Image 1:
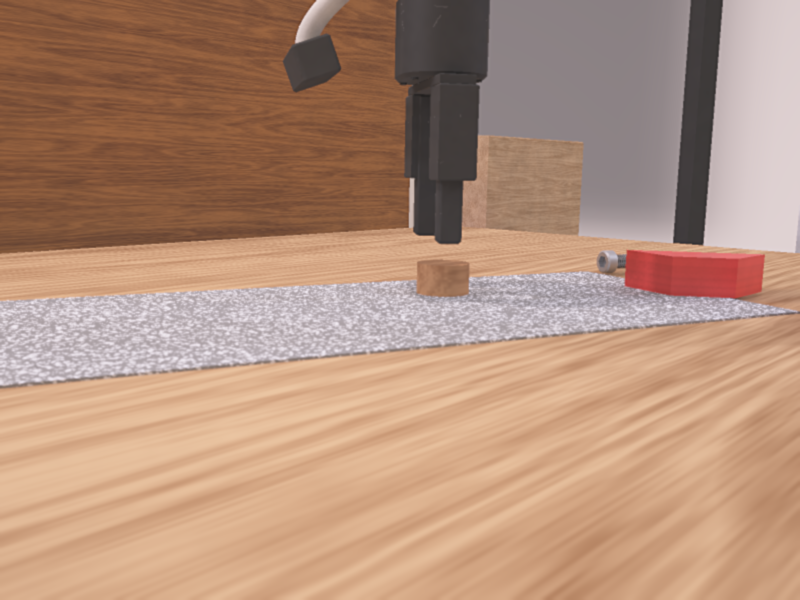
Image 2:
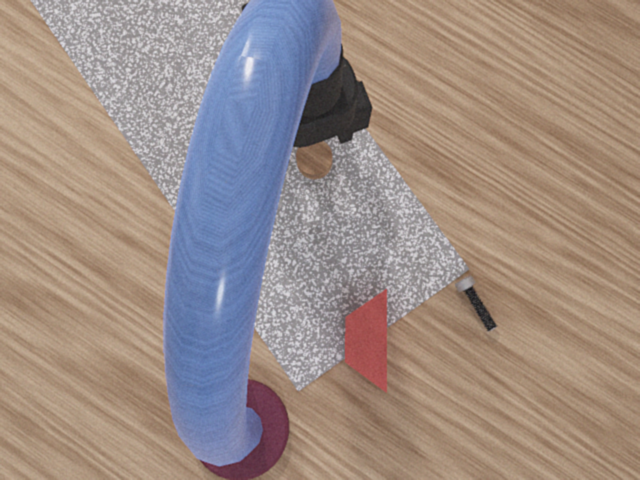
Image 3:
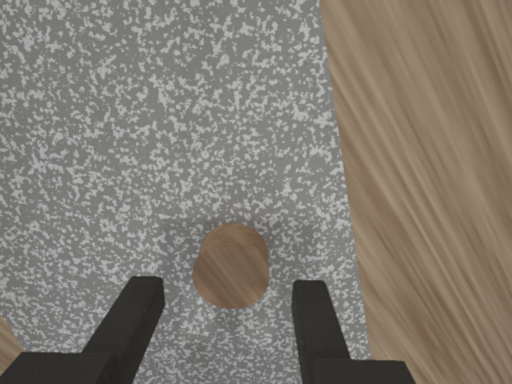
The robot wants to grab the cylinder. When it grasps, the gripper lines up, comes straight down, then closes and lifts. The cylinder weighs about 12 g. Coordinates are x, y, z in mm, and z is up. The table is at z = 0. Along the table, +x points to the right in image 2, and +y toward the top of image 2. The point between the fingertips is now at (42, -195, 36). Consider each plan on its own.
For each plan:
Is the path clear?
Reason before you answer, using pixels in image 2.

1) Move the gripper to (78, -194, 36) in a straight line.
Path of the gripper's tip: (312, 146) to (351, 145)
Height above the table: 36 mm to 36 mm
Nothing is in the way.
Answer: Yes.

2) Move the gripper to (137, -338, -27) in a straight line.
Path of the gripper's tip: (312, 146) to (408, 302)
Height above the table: 36 mm to -27 mm
After 106 mm, a finger hits the table at (393, 224).
Answer: No.

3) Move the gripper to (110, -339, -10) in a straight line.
Path of the gripper's tip: (312, 146) to (382, 303)
Height above the table: 36 mm to -10 mm
After 132 mm, a finger hits the table at (392, 256).
Answer: No.

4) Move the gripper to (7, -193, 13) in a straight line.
Path of the gripper's tip: (312, 146) to (277, 151)
Height above the table: 36 mm to 13 mm
After 30 mm, a finger hits the cylinder at (315, 145).
Answer: No.
